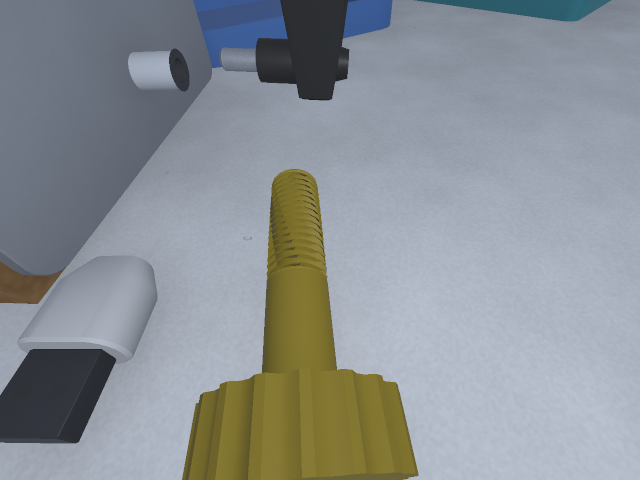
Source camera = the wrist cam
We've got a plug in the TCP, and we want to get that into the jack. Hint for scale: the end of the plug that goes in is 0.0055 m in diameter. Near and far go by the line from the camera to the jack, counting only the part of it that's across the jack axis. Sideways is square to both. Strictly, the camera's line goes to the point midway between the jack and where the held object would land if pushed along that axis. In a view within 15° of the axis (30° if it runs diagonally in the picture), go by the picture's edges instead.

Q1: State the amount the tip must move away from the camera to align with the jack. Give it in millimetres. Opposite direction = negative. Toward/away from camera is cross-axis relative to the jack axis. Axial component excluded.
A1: 1

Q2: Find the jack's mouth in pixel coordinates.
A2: [179, 70]

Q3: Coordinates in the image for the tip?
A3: [222, 59]

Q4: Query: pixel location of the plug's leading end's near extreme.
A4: [219, 59]

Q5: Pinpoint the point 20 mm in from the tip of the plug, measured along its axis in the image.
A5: [293, 62]

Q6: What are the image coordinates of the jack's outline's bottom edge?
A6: [182, 82]

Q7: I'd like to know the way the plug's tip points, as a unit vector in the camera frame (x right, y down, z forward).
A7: [-0.99, -0.08, 0.07]

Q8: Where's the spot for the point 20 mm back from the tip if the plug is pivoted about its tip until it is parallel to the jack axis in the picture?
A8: [294, 56]

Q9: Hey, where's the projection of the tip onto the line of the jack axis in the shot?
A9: [225, 69]

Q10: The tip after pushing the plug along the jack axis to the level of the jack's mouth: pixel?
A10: [175, 60]
